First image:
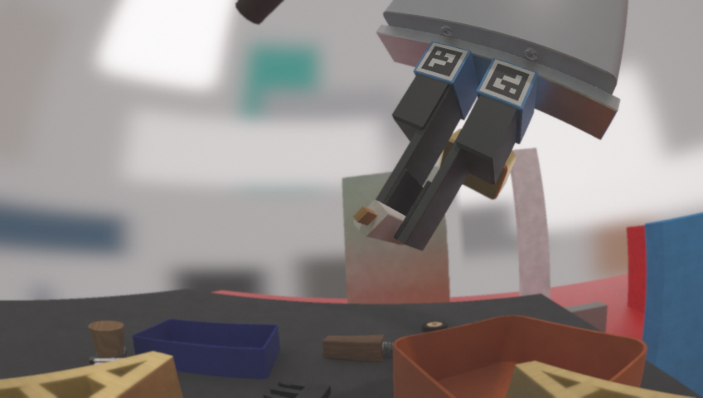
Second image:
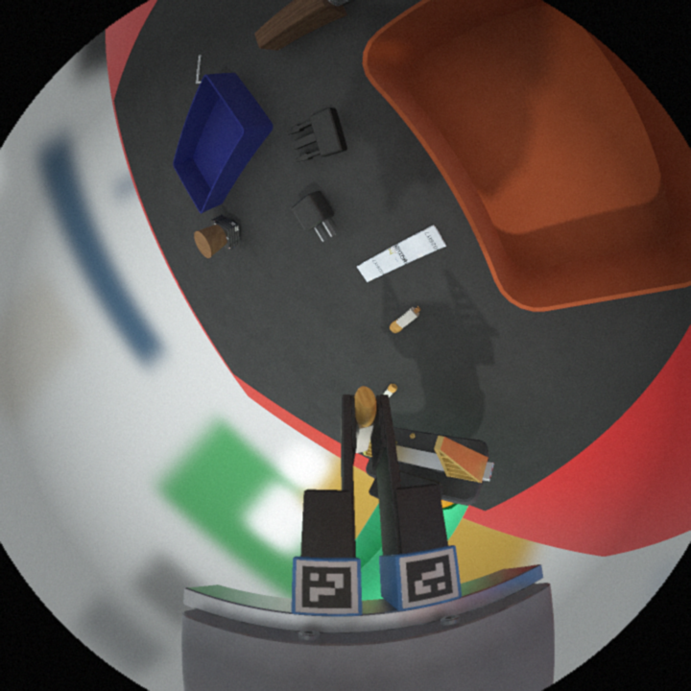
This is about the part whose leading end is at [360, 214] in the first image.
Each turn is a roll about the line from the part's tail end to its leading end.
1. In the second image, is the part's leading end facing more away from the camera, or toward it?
Away
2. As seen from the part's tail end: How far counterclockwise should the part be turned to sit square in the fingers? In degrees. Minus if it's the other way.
-15.0
